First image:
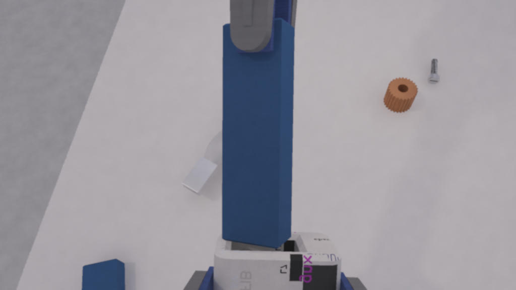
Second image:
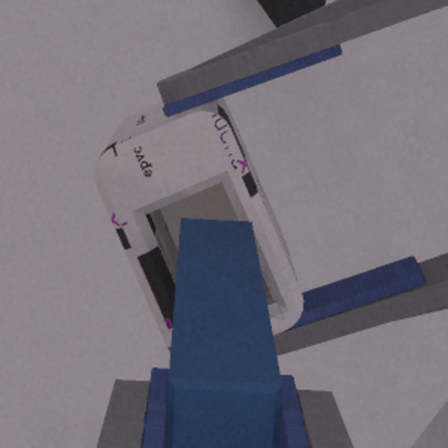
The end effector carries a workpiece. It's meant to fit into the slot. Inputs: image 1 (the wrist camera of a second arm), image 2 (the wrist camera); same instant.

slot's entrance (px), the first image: [264, 241]
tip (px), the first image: [256, 239]
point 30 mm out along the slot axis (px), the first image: [267, 165]
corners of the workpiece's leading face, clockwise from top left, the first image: [224, 240], [239, 231], [288, 239], [277, 248]
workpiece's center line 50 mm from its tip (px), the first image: [258, 112]
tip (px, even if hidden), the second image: [213, 277]
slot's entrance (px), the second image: [209, 261]
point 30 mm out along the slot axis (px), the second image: [211, 305]
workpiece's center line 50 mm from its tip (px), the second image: [217, 374]
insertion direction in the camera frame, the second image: [0.03, -0.03, 1.00]
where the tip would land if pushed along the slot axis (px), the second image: [213, 277]
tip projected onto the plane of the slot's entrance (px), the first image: [256, 240]
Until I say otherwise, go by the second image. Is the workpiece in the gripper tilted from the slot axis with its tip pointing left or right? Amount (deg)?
0°
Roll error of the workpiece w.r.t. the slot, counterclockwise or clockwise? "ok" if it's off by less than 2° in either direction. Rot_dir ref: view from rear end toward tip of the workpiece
clockwise
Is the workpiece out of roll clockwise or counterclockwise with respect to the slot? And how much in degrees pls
clockwise, 26°
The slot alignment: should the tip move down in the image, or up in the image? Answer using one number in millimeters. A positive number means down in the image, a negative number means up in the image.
-3
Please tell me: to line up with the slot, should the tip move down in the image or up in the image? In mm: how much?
up, 3 mm
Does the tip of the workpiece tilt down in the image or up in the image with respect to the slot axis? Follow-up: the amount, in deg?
up, 1°
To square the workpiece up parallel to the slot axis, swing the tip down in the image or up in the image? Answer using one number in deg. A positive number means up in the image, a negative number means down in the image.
-1
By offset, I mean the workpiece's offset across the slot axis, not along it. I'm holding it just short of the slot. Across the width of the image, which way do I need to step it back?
To the left.
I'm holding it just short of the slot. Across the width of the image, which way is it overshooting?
To the right.
